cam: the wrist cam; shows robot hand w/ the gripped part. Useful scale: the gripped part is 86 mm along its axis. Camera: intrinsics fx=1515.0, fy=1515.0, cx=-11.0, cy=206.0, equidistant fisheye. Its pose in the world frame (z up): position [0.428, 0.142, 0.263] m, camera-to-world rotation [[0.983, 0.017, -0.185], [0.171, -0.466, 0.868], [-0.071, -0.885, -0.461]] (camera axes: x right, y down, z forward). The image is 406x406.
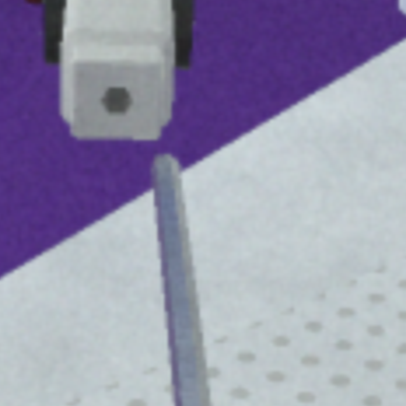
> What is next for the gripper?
Tilt the gripped part's tail end 2.2° to the left, pivoting on its tip. Turn it 13.8° clockwise, as seen from its tail end. Shift the gripped part 5.8 mm to the left and 3.5 mm toward the viewer. Then guide it straight in.

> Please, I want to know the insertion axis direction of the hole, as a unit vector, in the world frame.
[-0.09, 1.00, 0.02]

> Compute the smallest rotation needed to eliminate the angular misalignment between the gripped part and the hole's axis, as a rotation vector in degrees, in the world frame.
[0, 0, -2]

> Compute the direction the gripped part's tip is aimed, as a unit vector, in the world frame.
[-0.12, 0.99, 0.02]

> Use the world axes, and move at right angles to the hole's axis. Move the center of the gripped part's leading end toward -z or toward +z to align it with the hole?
+z
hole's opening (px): [117, 101]
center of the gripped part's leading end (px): [164, 165]
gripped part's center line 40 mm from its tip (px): [187, 354]
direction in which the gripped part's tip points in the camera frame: [0.05, -0.48, 0.87]
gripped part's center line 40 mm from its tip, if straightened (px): [171, 355]
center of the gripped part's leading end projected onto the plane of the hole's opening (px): [163, 125]
